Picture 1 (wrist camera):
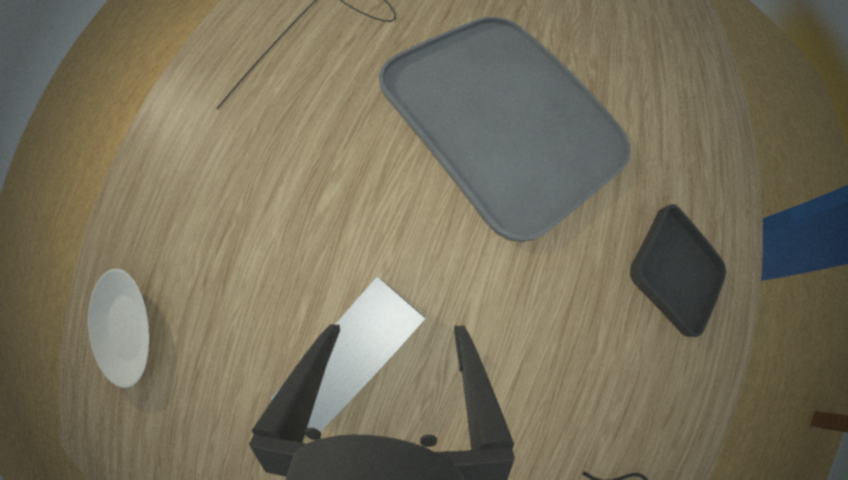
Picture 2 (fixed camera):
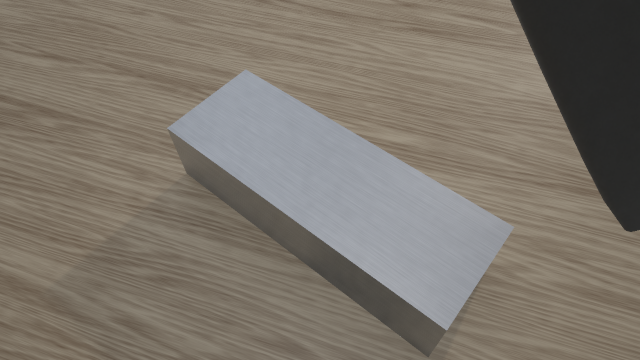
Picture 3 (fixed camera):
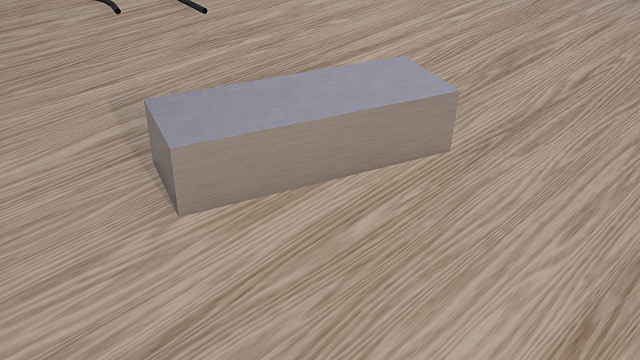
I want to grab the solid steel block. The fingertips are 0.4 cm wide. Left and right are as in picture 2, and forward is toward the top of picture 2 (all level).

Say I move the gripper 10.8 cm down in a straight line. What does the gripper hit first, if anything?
Nothing
